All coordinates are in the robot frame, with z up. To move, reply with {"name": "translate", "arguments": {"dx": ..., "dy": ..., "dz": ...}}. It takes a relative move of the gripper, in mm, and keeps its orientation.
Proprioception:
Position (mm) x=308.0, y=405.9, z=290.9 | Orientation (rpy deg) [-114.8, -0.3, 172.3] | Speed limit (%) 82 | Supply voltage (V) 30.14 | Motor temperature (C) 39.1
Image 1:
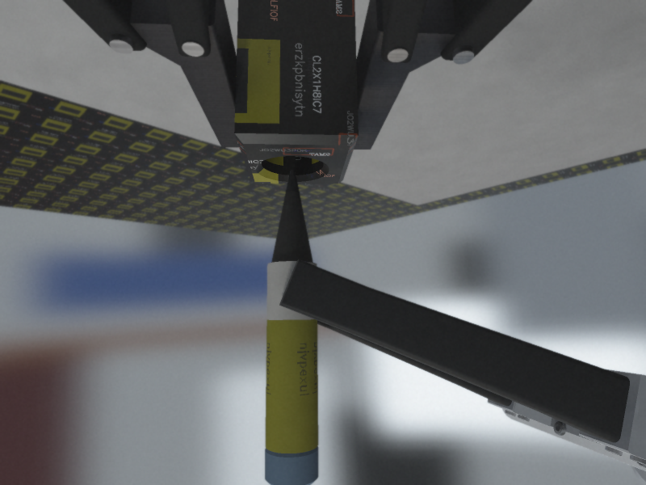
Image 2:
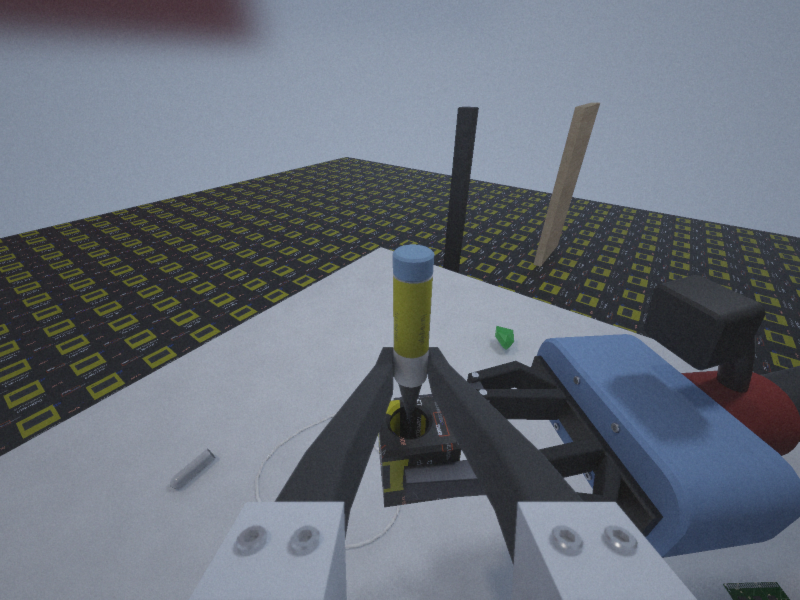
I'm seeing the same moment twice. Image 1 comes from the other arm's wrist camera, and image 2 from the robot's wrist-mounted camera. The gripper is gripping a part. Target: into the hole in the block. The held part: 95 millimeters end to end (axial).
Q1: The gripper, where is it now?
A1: x=308.0, y=405.9, z=290.9
